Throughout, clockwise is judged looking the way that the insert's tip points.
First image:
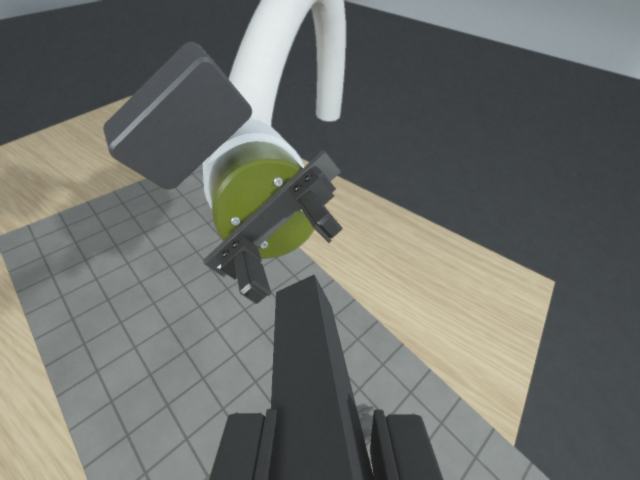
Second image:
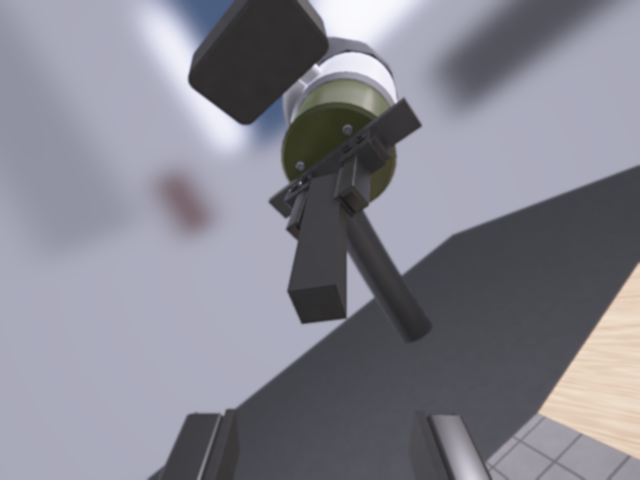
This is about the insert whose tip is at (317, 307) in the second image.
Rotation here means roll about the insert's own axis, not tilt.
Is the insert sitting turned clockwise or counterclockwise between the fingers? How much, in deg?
Counterclockwise, 26°
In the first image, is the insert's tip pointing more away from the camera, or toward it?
Away
